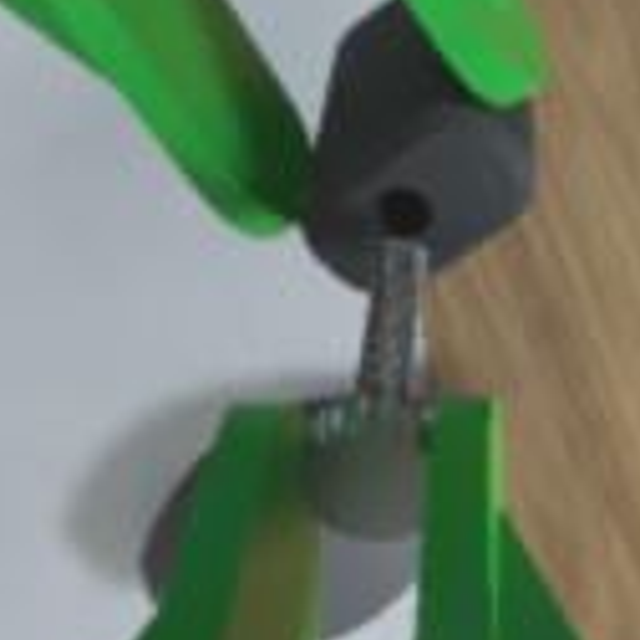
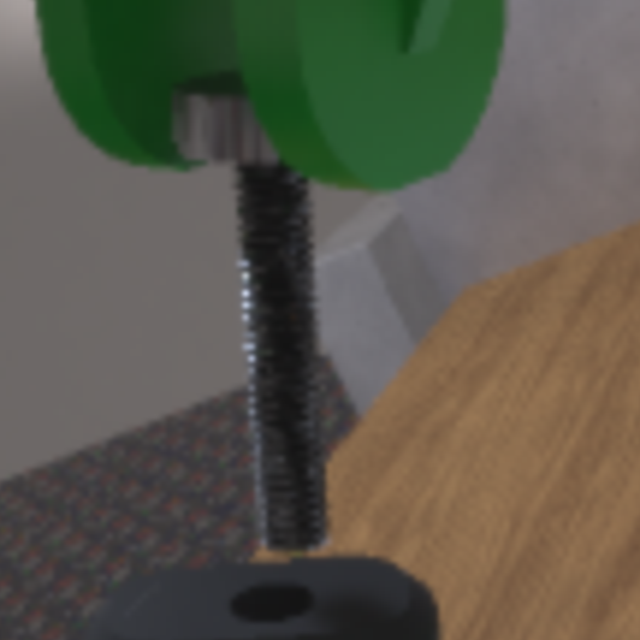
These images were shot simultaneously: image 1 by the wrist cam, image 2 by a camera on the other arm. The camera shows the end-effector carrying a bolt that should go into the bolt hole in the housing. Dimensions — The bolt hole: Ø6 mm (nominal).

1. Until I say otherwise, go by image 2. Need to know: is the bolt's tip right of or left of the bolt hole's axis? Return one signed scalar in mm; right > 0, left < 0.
2.0
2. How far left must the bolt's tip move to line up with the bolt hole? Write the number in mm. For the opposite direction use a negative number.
2.0
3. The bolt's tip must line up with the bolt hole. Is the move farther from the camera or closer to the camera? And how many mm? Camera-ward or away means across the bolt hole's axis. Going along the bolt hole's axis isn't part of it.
Closer, 2.1 mm
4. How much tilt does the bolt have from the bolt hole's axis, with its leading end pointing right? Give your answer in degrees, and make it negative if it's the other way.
-1.1
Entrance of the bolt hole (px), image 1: (402, 214)
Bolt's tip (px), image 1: (400, 259)
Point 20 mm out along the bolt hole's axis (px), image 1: (391, 343)
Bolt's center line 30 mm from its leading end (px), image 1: (372, 478)
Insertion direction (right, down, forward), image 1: [-0.05, -0.50, 0.87]
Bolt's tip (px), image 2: (294, 540)
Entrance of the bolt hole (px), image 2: (272, 602)
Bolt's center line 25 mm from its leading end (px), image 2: (272, 179)
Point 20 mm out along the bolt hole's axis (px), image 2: (245, 319)
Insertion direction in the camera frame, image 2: [0.04, 0.95, 0.32]
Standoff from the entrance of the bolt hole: 3.5 mm
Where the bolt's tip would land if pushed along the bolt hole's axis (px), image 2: (299, 586)
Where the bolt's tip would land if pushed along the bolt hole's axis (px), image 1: (402, 238)
